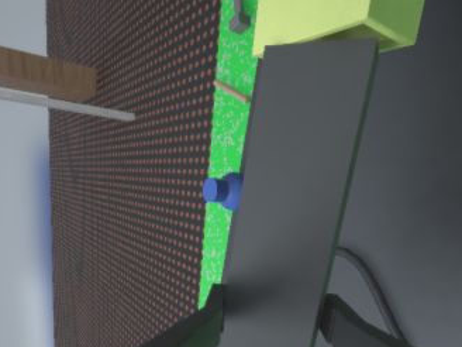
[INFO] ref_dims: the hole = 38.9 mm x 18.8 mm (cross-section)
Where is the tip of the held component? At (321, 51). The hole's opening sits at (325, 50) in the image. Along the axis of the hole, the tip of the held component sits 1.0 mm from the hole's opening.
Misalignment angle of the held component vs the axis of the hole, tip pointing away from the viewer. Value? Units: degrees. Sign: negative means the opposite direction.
+3
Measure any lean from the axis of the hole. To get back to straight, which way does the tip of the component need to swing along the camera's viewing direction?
Toward the camera
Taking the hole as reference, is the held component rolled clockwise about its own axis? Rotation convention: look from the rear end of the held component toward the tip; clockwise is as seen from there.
Yes
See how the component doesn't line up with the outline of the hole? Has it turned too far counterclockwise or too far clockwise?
clockwise
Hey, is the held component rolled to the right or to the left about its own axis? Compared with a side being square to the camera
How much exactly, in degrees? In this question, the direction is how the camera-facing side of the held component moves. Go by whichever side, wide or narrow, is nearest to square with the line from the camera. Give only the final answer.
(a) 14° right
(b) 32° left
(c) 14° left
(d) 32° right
c
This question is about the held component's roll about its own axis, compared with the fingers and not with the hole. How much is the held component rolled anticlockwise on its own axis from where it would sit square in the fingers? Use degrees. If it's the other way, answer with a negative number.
+24
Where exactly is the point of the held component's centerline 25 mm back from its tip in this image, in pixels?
(307, 124)
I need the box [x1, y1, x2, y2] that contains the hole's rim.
[269, 27, 392, 67]
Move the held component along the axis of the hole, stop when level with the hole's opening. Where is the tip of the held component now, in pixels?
(321, 48)
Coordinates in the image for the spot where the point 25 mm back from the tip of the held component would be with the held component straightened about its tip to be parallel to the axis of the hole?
(309, 125)
